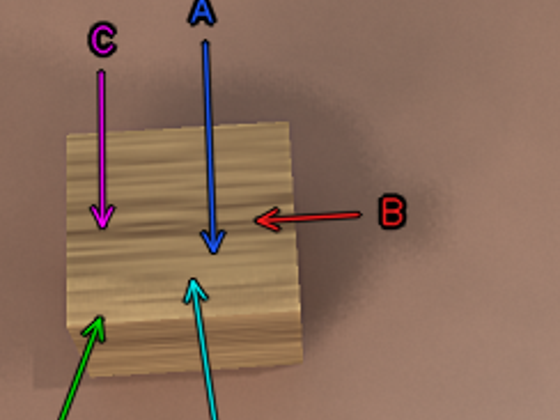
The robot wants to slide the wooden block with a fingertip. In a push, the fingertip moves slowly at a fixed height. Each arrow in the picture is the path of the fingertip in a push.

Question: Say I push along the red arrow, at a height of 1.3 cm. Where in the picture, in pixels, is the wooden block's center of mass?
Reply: [187, 251]

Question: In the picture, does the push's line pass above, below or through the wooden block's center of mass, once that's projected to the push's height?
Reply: Above it

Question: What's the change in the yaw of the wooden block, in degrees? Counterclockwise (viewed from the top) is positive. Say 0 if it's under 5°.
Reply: 10
